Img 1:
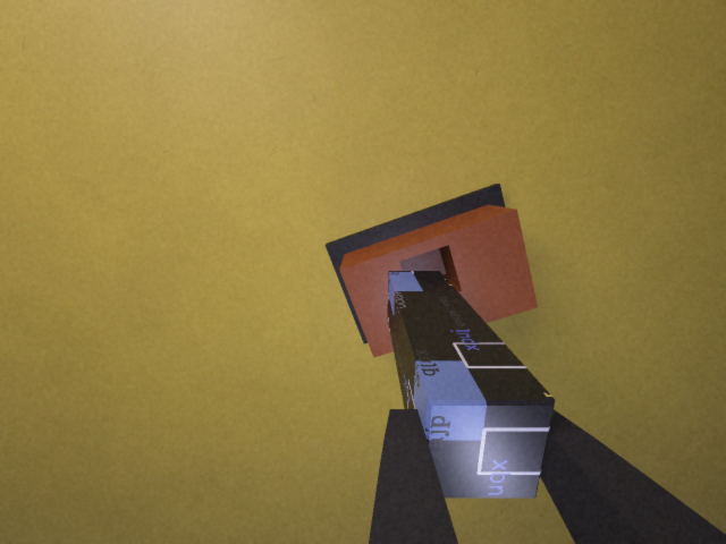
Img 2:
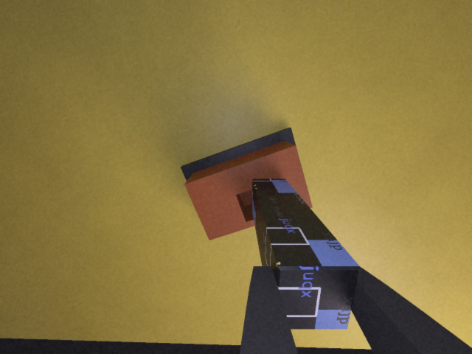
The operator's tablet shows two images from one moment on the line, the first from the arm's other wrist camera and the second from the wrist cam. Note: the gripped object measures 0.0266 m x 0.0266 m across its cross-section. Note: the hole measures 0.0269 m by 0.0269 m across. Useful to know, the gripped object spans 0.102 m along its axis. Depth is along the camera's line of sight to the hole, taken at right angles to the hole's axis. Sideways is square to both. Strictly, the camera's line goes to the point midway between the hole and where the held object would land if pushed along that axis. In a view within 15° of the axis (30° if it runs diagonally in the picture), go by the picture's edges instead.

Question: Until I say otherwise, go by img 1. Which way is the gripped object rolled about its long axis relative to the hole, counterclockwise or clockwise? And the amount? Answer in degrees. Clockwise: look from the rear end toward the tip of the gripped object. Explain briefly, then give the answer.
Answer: Across its tip, its midline runs from [389, 293] to [435, 293]
Matched to the hole, that would run from [390, 301] to [434, 286]
So it's rolled about 20° clockwise
Final answer: clockwise, 20 degrees
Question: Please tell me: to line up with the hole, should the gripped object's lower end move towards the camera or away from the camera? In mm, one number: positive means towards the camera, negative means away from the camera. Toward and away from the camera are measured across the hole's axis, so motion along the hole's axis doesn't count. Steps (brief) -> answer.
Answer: Img 1: tip at [412, 293], hole at [430, 276]
Img 2: tip at [268, 193], hole at [255, 203]
Let g be the gap along the axis, d the offset away from img 1's camera, and s the offset to the right in img 1
s ≈ -13.1 mm
In img 1 it looks 2.3 mm out along the axis: 0.35 g + 0.93 d + 0.1 s = 2.3
In img 2 it looks -5.4 mm out along the axis: 0.41 g - 0.88 d + 0.23 s = -5.4
Solving: g = 1.4 mm, d = 3.4 mm
Final answer: +3.4
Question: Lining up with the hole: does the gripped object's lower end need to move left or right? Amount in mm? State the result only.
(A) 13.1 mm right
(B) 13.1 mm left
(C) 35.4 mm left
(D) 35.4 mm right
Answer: A
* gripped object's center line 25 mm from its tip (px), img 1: [420, 312]
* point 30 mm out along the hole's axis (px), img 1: [444, 296]
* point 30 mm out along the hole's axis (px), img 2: [260, 220]
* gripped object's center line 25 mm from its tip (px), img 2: [273, 206]
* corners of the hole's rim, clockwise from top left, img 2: [235, 194], [266, 184], [275, 212], [246, 222]
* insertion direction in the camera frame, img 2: [-0.01, -0.27, 0.96]
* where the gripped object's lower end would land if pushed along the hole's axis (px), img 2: [267, 193]
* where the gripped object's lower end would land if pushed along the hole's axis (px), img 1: [412, 293]
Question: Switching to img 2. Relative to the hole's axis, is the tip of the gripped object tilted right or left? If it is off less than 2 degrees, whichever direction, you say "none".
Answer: none
